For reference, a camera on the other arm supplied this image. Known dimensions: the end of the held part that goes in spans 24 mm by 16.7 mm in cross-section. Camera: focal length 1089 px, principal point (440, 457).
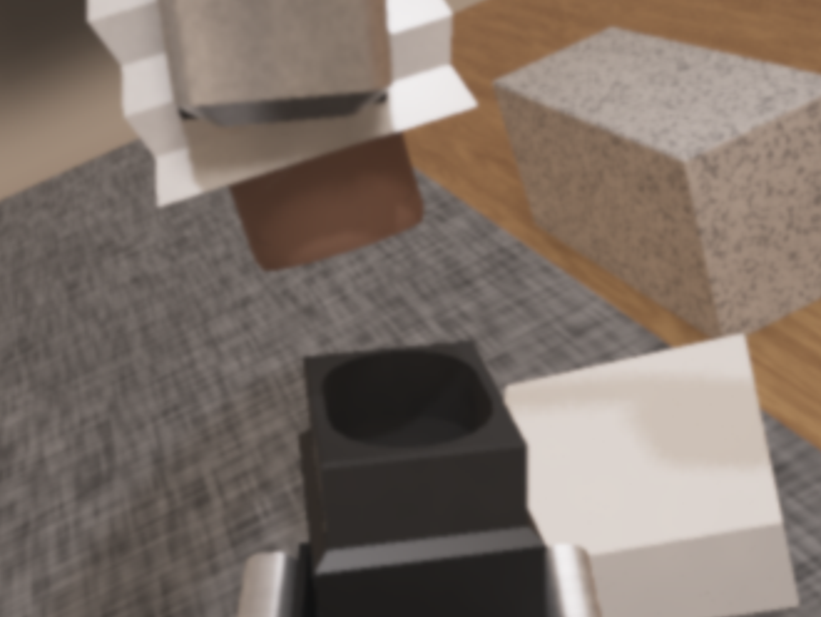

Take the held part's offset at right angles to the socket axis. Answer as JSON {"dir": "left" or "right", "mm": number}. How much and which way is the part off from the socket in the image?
{"dir": "left", "mm": 5}

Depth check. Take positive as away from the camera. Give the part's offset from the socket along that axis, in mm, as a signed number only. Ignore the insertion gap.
-1

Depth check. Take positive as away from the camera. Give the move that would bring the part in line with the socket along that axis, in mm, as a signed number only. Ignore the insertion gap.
+1

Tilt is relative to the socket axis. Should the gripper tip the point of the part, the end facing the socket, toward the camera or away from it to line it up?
Away from it

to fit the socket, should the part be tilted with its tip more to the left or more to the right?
left
